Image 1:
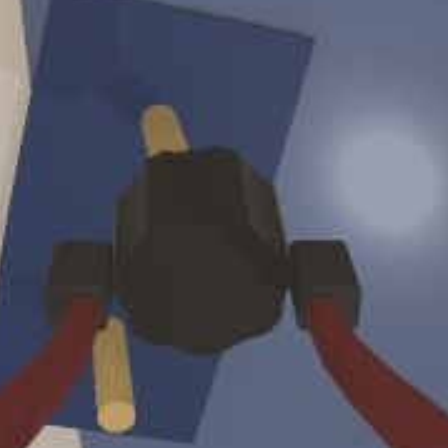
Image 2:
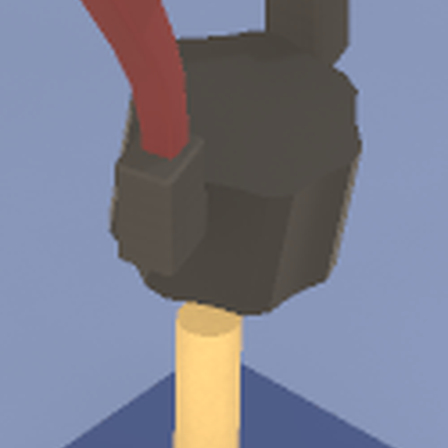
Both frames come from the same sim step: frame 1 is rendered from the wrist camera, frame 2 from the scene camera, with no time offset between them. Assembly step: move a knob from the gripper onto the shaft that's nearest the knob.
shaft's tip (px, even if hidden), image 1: (177, 182)
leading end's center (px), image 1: (196, 213)
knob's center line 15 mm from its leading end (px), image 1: (201, 269)
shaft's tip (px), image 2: (209, 316)
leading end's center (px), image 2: (224, 231)
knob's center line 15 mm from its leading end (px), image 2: (243, 142)
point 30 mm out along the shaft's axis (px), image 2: (213, 110)
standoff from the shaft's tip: 12 mm
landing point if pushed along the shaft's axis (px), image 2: (223, 310)
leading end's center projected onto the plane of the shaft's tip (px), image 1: (187, 186)
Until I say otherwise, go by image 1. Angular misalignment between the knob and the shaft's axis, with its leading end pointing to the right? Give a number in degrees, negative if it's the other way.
7
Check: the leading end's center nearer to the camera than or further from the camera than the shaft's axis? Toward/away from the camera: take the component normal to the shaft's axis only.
further
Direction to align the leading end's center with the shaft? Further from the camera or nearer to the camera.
nearer
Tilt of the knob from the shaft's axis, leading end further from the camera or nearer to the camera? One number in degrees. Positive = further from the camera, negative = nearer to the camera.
-9
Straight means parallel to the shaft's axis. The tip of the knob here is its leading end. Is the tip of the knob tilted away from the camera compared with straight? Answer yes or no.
no
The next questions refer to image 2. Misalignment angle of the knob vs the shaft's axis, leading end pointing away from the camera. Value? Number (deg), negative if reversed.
9
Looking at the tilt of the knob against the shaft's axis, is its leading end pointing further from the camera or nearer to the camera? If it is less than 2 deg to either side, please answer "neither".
further
